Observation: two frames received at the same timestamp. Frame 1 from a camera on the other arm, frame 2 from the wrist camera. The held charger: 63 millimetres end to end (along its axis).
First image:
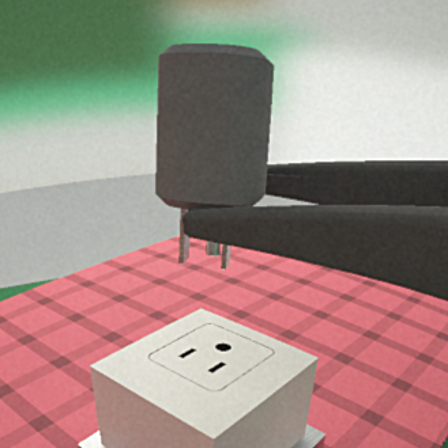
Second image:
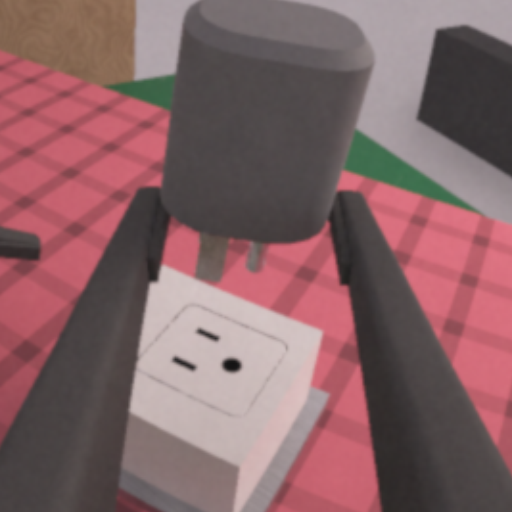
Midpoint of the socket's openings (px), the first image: [212, 353]
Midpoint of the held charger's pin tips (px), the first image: [208, 259]
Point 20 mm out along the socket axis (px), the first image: [213, 299]
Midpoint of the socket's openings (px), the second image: [212, 356]
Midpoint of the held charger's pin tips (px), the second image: [230, 264]
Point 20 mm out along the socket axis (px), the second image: [216, 305]
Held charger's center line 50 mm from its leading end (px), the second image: [269, 79]
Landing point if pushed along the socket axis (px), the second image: [222, 350]
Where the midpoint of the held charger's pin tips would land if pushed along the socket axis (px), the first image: [207, 348]
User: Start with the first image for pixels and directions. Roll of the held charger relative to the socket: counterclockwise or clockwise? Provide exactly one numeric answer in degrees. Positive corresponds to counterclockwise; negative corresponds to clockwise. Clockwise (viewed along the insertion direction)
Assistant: 27
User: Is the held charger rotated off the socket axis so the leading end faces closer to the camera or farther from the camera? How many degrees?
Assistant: Closer, 5 deg
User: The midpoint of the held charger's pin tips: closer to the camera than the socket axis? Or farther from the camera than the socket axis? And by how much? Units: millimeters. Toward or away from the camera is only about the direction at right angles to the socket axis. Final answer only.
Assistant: Farther, 3.1 mm
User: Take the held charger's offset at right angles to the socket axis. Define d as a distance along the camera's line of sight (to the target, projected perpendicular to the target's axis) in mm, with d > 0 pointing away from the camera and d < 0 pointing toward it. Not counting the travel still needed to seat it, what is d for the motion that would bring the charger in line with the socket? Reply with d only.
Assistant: -3.1
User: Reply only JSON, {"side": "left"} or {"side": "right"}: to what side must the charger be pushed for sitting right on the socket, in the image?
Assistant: {"side": "right"}
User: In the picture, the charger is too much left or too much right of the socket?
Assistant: Too much left
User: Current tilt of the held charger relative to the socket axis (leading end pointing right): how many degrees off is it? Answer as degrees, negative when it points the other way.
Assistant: -3
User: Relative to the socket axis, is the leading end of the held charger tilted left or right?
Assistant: Left
